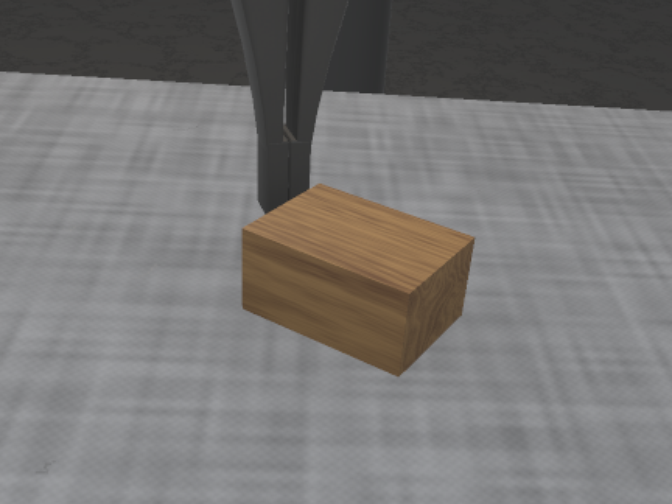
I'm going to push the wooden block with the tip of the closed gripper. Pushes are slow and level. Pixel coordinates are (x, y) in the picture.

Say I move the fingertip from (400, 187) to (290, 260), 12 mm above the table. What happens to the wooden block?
It slides, and turns counterclockwise by about 45° (seen from above).
